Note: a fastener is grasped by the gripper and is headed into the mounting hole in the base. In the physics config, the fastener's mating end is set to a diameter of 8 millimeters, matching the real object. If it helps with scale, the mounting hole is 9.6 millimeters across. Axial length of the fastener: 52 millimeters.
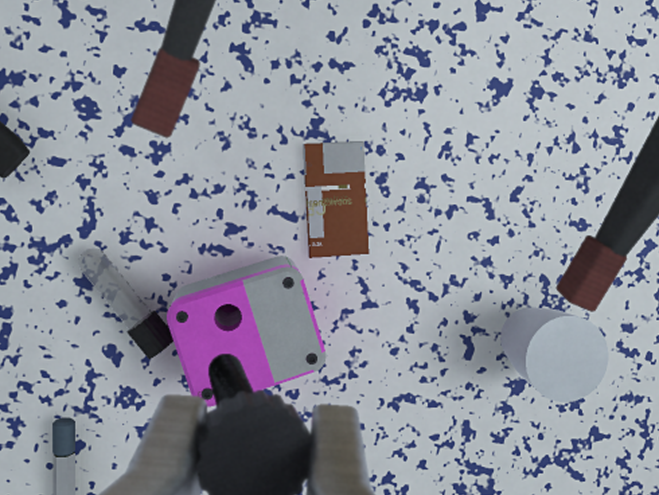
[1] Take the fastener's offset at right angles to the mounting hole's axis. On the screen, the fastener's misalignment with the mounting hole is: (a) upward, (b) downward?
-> (a) upward

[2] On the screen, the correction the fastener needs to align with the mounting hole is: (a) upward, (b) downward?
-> (b) downward

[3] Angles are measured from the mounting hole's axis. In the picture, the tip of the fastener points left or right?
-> left

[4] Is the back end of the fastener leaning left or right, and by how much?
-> Right, 7°

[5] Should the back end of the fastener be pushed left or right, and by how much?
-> Left, 7°
